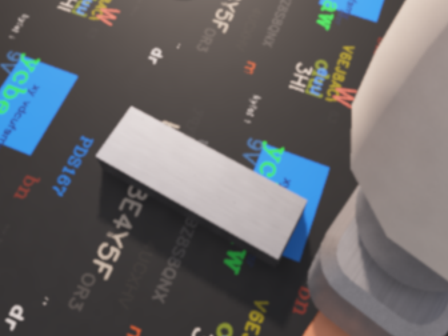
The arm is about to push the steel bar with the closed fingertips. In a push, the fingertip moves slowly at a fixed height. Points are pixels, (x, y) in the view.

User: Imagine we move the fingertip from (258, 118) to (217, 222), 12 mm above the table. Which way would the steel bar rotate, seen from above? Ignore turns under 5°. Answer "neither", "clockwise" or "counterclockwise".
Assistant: clockwise
